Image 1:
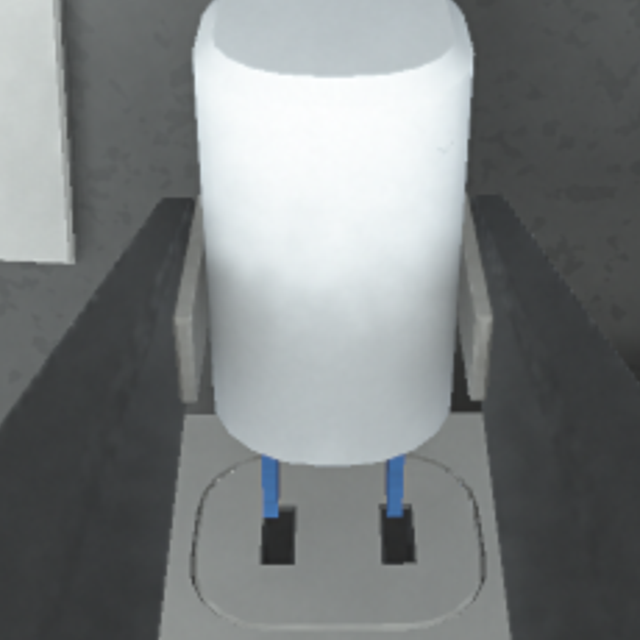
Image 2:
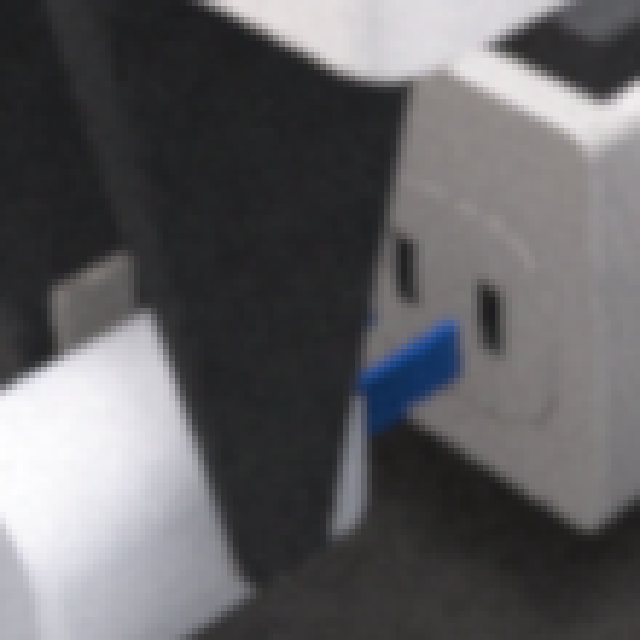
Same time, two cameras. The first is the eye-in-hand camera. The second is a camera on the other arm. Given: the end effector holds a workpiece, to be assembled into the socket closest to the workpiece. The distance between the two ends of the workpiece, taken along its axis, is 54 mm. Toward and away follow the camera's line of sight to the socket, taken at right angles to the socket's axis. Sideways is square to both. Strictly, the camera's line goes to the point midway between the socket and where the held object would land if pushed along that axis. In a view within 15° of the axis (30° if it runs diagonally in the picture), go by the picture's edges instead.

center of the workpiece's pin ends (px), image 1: (332, 497)
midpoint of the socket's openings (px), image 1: (338, 533)
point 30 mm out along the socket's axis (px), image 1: (337, 304)
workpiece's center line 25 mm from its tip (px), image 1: (332, 302)
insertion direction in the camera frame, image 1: [0.00, 0.87, 0.49]
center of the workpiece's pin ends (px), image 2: (415, 319)
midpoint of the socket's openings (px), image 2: (446, 293)
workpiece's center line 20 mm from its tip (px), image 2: (265, 410)
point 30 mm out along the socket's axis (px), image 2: (223, 429)
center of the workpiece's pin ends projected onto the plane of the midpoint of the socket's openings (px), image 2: (450, 297)
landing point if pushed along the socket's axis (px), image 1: (332, 531)
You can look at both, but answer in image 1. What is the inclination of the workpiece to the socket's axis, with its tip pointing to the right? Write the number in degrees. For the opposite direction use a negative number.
0
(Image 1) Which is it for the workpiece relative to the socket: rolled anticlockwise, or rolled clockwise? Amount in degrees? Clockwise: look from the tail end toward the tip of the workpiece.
0°
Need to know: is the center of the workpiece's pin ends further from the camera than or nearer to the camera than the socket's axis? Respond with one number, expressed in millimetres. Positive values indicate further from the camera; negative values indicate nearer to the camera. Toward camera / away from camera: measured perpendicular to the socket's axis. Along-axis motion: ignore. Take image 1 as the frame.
0.3
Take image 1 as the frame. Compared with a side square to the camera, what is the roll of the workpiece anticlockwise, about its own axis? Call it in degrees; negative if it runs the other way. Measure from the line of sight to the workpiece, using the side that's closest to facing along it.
0
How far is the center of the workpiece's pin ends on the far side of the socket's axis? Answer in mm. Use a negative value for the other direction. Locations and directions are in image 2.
-0.2
